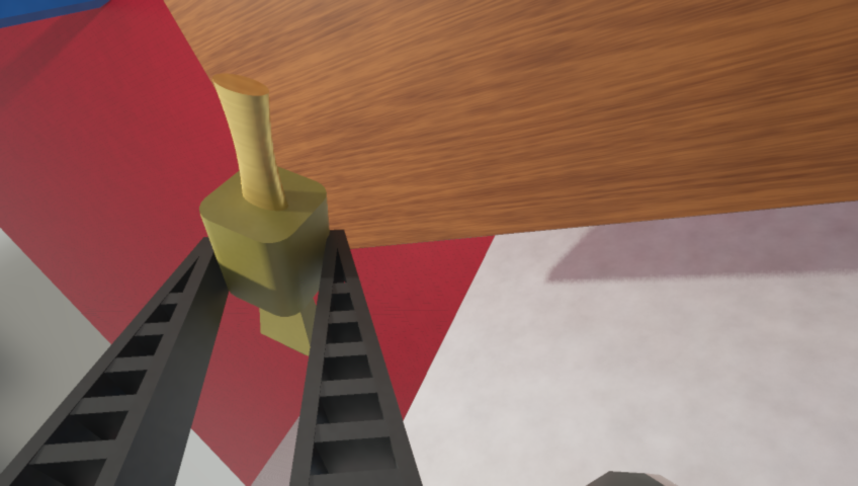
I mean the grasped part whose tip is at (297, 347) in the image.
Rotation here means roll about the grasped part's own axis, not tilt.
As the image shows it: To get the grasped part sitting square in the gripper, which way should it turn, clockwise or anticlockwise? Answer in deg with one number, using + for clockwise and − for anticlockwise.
-28
